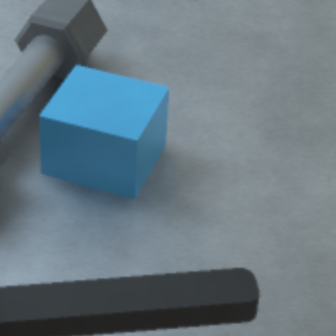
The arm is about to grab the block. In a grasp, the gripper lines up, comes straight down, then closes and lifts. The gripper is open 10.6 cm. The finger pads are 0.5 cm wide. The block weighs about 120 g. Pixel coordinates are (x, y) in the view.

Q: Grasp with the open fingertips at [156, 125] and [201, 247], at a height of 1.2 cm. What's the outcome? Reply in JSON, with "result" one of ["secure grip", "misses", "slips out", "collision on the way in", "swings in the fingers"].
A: {"result": "collision on the way in"}
